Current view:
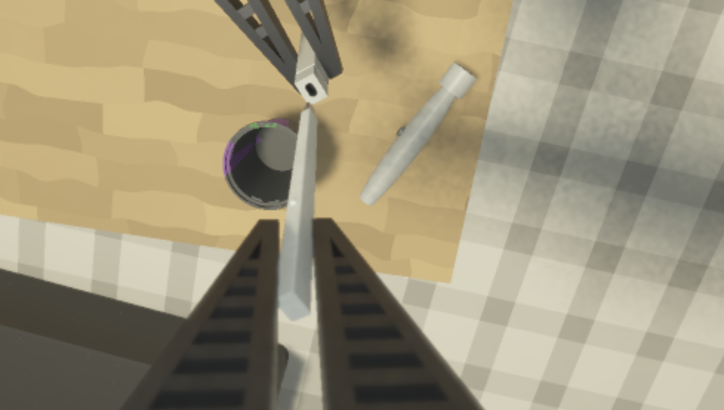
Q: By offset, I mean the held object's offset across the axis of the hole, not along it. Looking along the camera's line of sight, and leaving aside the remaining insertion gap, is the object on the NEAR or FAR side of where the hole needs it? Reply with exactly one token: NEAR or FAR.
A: NEAR
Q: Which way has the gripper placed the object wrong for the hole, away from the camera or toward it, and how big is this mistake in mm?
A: Toward the camera, 1.9 mm.
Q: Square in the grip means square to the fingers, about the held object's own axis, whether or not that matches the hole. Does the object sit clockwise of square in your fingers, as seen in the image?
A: No
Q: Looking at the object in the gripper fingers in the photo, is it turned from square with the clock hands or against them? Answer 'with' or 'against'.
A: against
